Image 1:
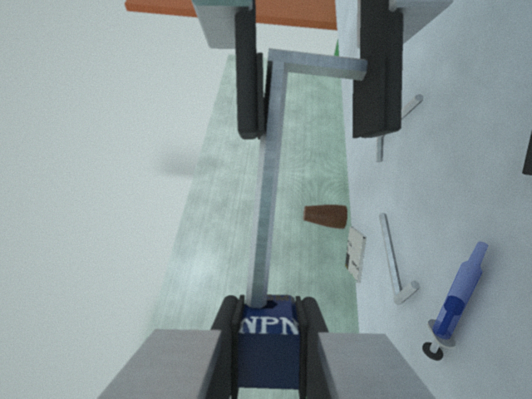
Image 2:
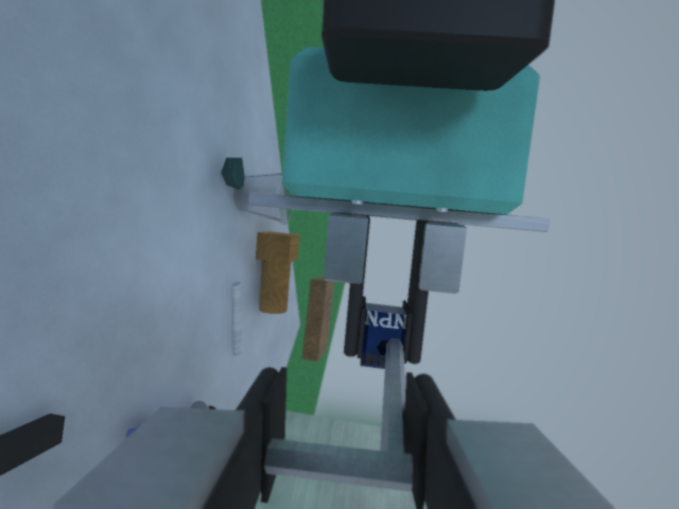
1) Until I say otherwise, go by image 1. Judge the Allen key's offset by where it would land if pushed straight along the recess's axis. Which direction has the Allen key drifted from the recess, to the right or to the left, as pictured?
It has drifted to the left.

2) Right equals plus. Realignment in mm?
3.8 mm

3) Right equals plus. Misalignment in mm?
-3.8 mm

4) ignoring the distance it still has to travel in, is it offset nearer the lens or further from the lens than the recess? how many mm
nearer the lens, 1.9 mm

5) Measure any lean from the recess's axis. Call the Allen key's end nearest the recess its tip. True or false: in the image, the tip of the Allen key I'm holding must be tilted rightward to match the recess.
True

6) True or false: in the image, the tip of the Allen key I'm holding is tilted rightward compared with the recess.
False

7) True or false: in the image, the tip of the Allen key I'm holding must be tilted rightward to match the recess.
True

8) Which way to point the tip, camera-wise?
Away from the camera.
